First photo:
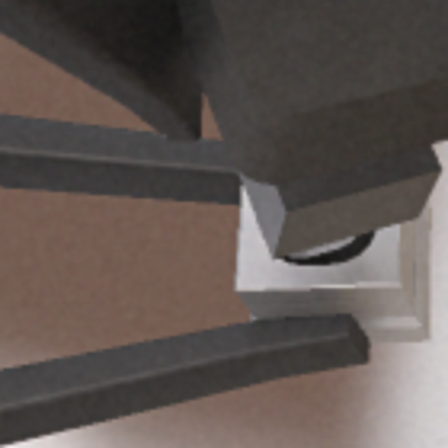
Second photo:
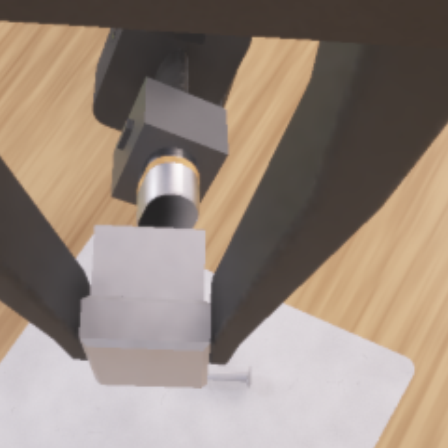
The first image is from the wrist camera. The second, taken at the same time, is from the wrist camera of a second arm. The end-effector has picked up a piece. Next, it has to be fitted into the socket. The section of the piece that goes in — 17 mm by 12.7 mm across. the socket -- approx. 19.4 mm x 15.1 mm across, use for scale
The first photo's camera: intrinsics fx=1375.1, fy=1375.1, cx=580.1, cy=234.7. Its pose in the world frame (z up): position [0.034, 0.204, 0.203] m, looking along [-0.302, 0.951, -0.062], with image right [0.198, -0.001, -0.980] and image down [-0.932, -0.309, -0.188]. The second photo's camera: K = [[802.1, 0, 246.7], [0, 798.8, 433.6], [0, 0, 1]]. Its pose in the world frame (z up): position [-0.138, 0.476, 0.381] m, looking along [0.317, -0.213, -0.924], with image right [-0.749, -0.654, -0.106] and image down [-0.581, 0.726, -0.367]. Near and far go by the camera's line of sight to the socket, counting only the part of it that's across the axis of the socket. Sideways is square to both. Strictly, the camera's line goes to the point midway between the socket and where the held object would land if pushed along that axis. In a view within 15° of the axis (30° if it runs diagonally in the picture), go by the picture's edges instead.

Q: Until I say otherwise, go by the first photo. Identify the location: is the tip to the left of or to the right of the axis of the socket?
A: Left
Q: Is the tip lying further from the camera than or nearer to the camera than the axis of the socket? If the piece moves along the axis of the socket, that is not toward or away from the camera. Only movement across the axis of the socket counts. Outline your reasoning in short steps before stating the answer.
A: The first photo: tip at (309, 219), socket at (320, 222)
The second photo: tip at (167, 221), socket at (153, 254)
Let g be the gap along the axis, d the offset away from the first photo's camera, and s the offset to the right in the first photo
s ≈ -1.3 mm
In the first photo it looks 1.2 mm out along the axis: 0.43 g + 0.9 d + 0.01 s = 1.2
In the second photo it looks 7.7 mm out along the axis: 0.91 g + 0.17 d - 0.39 s = 7.7
Solving: g = 8.4 mm, d = -2.7 mm
Answer: Nearer
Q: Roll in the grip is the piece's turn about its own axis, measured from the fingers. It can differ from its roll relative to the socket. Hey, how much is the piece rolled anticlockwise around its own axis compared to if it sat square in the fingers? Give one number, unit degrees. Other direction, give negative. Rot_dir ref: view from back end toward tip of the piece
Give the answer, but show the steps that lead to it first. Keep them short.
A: Across its tip, its midline runs from (261, 232) to (356, 206)
Square in the fingers, that would run from (258, 214) to (359, 224)
So it's rolled about 23° anticlockwise
Answer: +23
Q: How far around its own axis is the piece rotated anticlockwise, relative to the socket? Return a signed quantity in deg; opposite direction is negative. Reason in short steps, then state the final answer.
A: Across its tip, its midline runs from (261, 232) to (356, 206)
Matched to the socket, that would run from (258, 214) to (359, 224)
So it's rolled about 23° anticlockwise
Answer: +23
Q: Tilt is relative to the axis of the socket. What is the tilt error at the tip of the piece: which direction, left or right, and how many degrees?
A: Left, 18°
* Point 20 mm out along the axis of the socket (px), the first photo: (294, 172)
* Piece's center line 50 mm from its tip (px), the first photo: (361, 59)
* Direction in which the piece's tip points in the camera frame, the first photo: [-0.30, 0.40, 0.86]
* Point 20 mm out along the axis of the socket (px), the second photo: (156, 174)
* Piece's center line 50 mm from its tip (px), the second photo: (169, 85)
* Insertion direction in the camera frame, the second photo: [-0.01, 0.98, -0.22]
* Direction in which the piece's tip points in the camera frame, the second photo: [0.05, 0.85, -0.53]
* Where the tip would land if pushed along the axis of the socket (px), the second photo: (166, 255)
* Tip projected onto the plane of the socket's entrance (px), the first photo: (320, 239)
